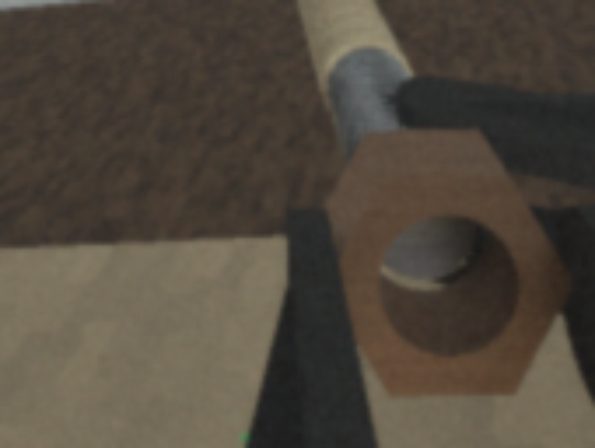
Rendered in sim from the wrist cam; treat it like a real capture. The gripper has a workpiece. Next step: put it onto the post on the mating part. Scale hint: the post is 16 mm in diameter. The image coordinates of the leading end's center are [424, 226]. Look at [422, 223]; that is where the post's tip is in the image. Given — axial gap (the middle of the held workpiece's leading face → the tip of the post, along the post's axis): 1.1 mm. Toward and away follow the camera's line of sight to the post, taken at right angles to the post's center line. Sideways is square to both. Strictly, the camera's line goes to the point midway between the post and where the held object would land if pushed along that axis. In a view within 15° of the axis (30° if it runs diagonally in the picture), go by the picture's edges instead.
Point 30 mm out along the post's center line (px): [482, 373]
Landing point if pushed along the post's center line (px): [422, 222]
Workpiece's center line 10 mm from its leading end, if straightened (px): [441, 268]
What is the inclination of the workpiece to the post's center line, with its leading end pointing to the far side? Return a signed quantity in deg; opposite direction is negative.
0
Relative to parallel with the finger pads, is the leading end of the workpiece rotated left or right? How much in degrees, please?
Left, 1 degree
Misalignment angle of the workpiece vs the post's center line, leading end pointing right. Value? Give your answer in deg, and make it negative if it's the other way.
0
